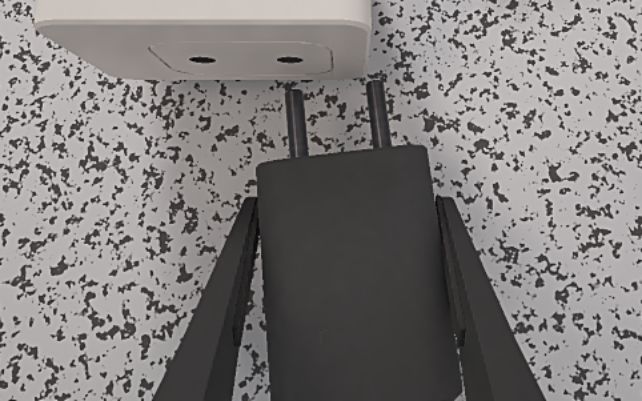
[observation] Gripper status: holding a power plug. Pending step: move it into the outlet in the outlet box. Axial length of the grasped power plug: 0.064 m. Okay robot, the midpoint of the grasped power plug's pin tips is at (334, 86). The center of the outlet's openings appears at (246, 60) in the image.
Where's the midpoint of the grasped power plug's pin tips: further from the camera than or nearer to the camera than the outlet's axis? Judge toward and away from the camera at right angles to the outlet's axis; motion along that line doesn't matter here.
Further
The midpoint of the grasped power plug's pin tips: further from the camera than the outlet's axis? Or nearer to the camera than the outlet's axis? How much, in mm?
11 mm further
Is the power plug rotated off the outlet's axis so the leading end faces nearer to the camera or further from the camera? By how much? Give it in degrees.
0.9° further
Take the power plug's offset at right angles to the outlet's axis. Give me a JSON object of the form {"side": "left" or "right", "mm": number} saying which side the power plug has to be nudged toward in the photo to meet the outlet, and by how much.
{"side": "left", "mm": 20}
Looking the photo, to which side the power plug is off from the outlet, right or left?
Right
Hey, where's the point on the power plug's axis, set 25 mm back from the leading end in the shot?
(345, 196)
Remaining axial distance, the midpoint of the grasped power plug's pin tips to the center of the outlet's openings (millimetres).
3 mm
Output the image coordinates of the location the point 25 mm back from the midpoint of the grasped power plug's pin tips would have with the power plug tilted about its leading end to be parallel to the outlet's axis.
(333, 197)
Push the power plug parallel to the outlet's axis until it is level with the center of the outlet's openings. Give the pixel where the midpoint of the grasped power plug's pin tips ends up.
(334, 72)
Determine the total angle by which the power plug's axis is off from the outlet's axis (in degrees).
6.5
